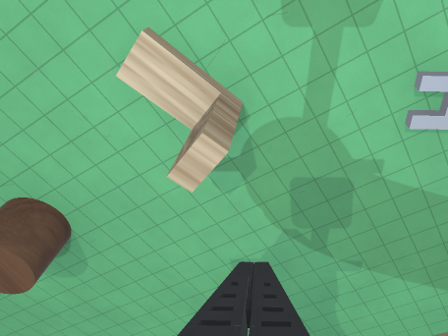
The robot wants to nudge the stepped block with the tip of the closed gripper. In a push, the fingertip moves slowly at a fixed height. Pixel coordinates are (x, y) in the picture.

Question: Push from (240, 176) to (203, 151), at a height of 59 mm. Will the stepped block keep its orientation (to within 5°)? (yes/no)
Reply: yes

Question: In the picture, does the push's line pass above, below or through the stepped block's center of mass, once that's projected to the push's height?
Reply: Through it

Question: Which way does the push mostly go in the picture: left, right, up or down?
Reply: left
